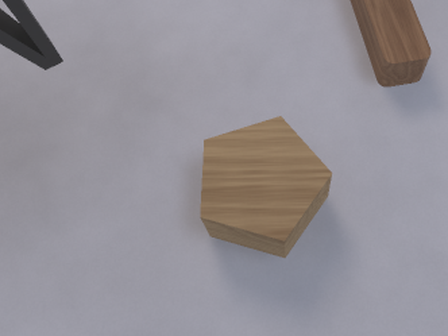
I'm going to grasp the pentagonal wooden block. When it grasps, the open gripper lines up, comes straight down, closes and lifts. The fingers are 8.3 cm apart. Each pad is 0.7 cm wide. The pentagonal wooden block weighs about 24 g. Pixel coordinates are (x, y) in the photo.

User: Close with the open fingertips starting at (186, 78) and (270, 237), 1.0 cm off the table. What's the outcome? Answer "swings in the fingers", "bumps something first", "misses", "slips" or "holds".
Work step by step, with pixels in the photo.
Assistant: Way in: a finger hits the pentagonal wooden block at (282, 230).
Answer: bumps something first
